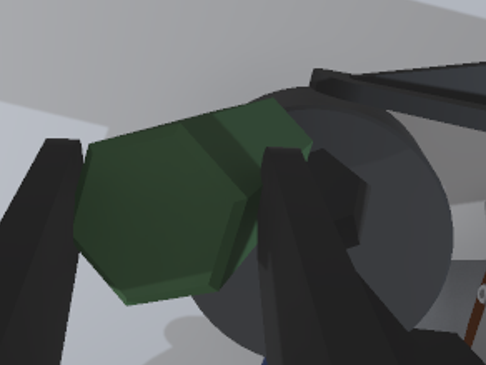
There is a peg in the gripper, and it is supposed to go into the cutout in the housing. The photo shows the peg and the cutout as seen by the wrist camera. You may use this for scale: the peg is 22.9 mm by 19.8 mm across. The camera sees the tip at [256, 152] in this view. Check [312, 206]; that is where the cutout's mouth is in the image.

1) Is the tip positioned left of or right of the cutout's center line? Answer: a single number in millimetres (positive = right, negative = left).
-11.5

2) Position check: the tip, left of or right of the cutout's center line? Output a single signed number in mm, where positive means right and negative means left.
-11.5

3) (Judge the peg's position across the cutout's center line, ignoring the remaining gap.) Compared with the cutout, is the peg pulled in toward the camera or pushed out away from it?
Pulled in
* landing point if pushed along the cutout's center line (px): [257, 150]
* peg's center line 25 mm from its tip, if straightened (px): [250, 186]
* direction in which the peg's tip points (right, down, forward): [0.27, -0.11, 0.96]

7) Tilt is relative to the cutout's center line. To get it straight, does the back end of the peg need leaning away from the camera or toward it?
Away from the camera

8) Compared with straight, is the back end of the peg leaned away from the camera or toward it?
Toward the camera

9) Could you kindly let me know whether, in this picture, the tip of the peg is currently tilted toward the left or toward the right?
The tip is tilted toward the right.

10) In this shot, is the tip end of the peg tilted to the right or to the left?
It's tilted to the right.

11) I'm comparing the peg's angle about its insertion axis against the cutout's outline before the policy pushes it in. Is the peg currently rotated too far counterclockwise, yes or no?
No.

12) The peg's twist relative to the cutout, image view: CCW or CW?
CW
